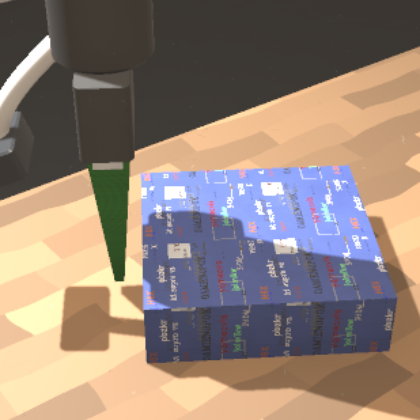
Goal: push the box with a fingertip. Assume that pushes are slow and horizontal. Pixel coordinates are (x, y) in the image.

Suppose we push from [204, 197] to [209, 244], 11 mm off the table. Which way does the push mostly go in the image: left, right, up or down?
down

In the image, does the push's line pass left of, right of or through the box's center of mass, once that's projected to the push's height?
Left of it

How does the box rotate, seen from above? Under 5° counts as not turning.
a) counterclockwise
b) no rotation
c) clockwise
a
